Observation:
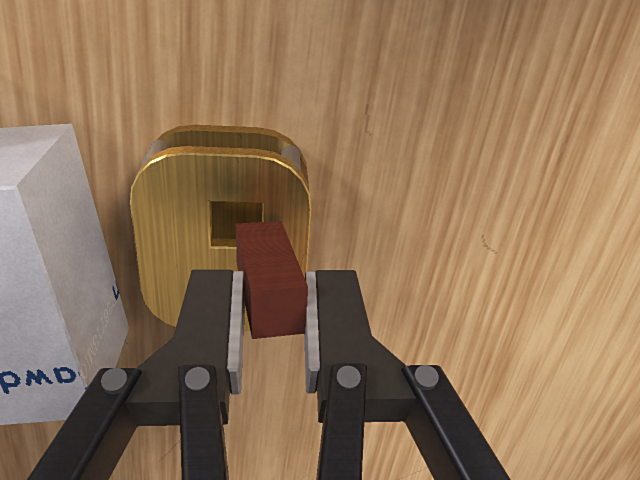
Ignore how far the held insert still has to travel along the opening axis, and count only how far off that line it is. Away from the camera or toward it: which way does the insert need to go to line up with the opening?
toward
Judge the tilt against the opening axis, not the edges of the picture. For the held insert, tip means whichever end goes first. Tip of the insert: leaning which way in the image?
Left
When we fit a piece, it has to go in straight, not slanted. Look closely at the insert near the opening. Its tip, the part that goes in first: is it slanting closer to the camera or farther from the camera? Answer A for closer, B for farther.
B
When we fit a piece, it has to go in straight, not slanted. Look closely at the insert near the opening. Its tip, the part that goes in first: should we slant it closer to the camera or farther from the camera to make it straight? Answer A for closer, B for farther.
A
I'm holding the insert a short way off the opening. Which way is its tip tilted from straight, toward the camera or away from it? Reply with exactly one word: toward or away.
away
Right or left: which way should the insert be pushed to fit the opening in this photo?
It should be pushed to the left.
